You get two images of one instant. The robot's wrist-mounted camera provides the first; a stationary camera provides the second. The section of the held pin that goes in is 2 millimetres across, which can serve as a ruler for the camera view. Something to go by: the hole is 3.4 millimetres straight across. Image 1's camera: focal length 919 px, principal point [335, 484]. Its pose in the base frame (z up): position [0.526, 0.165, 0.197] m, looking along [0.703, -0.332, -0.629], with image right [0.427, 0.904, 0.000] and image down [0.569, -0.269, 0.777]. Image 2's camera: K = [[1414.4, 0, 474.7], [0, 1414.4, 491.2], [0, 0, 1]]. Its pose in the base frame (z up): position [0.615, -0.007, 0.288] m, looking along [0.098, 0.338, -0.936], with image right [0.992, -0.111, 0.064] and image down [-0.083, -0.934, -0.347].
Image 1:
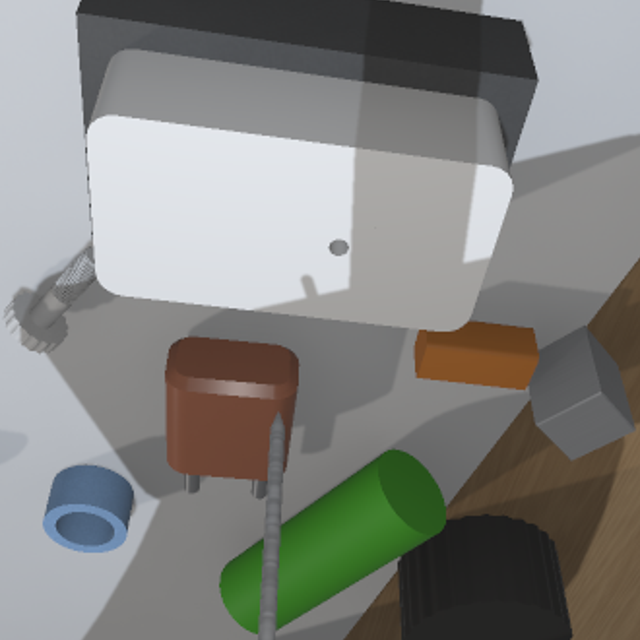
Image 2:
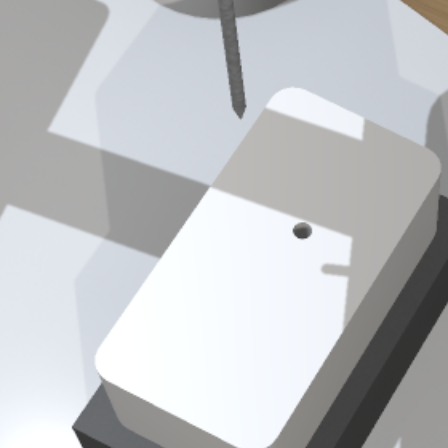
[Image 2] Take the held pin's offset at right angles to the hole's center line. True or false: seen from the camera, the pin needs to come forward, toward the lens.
False
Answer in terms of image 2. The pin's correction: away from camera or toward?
Away from the camera.
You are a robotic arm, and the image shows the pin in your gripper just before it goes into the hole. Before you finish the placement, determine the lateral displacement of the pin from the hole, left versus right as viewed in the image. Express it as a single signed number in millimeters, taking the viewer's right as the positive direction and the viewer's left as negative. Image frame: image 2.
-7.6 mm
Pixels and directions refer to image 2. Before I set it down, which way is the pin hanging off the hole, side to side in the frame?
Left
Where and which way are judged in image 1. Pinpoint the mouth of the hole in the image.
[338, 247]
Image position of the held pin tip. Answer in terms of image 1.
[278, 412]
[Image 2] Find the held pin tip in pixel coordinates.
[240, 118]
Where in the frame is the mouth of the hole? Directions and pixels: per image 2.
[302, 230]
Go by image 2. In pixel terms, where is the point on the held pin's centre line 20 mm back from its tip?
[229, 30]
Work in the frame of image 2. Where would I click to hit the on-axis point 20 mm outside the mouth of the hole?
[296, 167]
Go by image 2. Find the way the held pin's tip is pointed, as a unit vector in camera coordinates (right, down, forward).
[-0.08, 0.34, 0.94]
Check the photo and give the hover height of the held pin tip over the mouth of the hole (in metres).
0.0426 m
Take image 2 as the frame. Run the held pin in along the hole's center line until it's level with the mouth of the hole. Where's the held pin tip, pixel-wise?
[262, 262]
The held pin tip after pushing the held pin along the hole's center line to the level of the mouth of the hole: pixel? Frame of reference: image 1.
[288, 227]
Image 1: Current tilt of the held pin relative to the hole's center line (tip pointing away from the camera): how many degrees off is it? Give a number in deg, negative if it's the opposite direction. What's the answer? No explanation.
-1
